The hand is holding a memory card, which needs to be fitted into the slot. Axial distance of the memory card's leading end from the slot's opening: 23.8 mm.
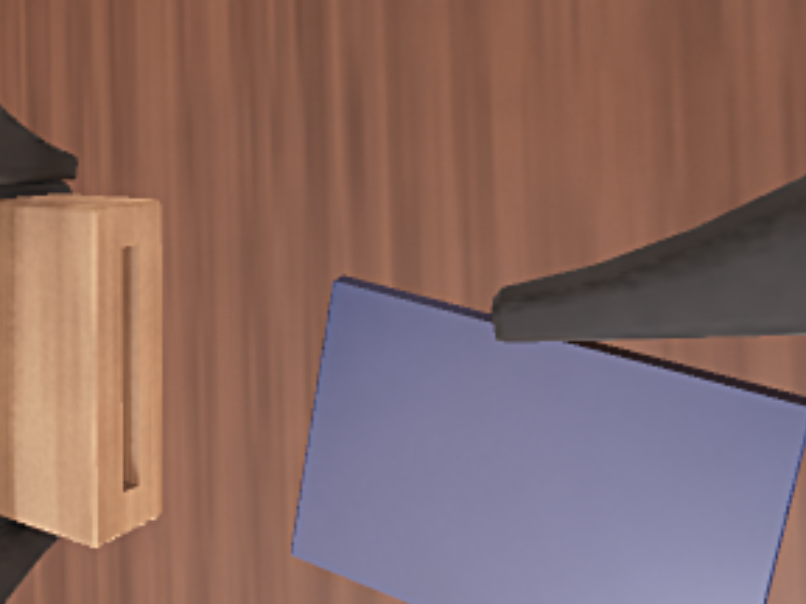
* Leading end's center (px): (314, 416)
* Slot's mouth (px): (130, 367)
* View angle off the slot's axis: 54°
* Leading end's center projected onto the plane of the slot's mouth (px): (91, 371)
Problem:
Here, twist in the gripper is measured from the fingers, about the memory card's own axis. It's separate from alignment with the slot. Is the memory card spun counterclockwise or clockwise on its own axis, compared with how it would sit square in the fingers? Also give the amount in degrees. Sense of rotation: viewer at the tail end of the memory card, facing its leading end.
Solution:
Clockwise, 5°
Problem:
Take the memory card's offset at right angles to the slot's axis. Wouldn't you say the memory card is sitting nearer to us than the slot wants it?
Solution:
Yes
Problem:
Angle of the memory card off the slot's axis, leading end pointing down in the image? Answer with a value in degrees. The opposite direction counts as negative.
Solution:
-7
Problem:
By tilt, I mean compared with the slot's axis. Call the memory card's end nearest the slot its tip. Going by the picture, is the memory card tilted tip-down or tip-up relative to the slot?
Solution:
tip-up
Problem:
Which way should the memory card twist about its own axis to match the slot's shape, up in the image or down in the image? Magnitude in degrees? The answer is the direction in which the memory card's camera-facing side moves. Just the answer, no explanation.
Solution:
Up, 5°
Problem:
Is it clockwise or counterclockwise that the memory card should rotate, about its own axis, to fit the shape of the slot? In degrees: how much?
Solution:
Clockwise, 5°
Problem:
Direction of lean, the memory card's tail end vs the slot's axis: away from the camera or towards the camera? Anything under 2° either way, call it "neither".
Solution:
Away
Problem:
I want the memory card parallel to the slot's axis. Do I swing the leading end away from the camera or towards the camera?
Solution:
Away
